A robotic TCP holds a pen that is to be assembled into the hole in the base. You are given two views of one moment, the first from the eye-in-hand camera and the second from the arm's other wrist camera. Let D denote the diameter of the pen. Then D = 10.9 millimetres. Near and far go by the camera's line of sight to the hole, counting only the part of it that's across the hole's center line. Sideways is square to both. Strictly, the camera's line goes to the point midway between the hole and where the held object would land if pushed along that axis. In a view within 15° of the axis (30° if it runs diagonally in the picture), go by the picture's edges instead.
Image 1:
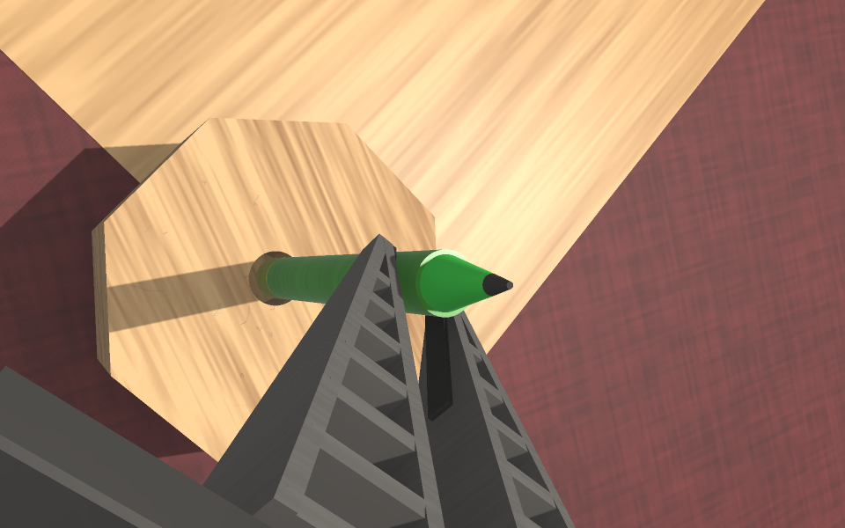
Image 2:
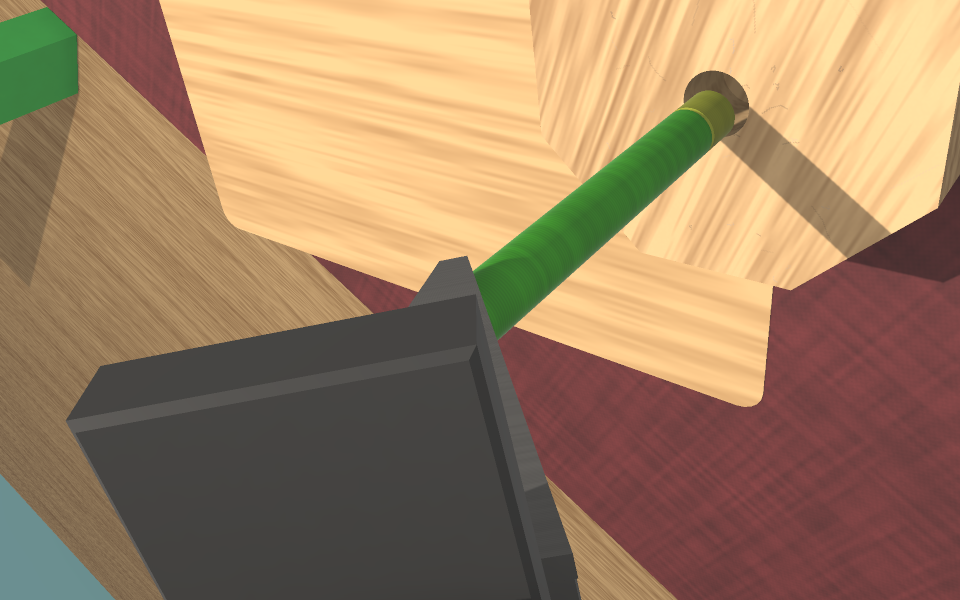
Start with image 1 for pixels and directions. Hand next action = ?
It's lined up and straight, so push it straight in.
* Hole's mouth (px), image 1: [275, 278]
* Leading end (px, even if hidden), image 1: [274, 277]
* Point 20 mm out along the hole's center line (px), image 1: [297, 278]
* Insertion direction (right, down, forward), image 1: [-0.44, 0.01, 0.90]
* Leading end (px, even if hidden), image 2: [712, 113]
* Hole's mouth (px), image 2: [715, 104]
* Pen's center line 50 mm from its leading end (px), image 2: [589, 216]
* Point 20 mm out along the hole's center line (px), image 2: [671, 141]
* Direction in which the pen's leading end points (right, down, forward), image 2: [0.60, -0.50, 0.62]
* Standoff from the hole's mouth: 2.7 mm
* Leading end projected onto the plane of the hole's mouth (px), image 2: [718, 108]
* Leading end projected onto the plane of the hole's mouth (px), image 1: [272, 277]
